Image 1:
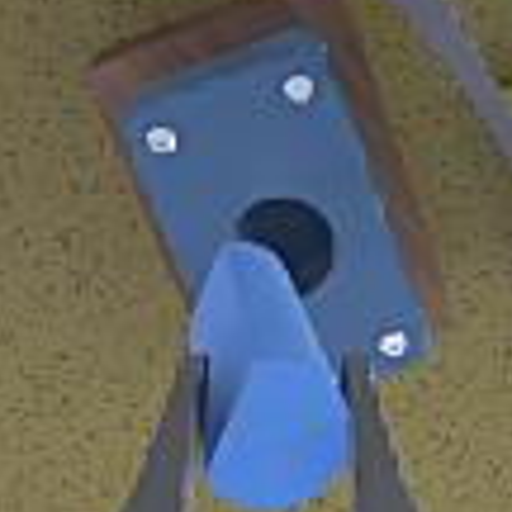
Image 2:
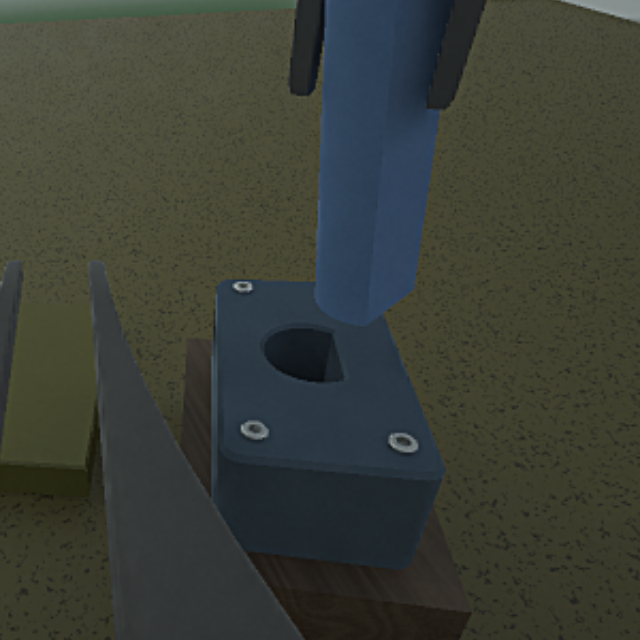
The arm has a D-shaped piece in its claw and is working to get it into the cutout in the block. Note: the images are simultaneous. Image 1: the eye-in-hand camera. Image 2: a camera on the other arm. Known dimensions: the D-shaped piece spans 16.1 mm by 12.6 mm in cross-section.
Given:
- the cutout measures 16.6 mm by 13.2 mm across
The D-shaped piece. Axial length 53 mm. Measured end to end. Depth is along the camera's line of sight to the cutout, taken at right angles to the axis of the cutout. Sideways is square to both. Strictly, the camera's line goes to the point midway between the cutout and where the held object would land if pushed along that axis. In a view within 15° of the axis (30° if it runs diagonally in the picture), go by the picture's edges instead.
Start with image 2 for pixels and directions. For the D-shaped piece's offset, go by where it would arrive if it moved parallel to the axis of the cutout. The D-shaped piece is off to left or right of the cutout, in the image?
Right
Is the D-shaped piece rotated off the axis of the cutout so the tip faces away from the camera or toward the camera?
away
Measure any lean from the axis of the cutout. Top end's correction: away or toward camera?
away
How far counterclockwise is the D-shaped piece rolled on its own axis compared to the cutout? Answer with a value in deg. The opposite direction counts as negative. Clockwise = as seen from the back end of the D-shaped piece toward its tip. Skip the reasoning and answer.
-44.3
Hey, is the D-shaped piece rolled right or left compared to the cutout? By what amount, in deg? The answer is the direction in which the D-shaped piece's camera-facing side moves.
44.3° left
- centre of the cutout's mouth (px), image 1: (281, 251)
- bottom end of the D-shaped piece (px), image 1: (235, 295)
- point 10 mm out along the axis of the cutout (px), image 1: (282, 274)
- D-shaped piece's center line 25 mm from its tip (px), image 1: (249, 349)
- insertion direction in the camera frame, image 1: [-0.03, -0.46, 0.89]
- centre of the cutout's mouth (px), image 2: (310, 350)
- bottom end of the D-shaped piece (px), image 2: (365, 297)
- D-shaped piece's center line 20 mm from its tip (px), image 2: (375, 192)
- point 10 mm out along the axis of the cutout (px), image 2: (318, 305)
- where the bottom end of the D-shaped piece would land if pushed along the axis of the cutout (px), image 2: (352, 353)
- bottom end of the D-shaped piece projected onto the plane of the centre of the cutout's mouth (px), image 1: (236, 266)
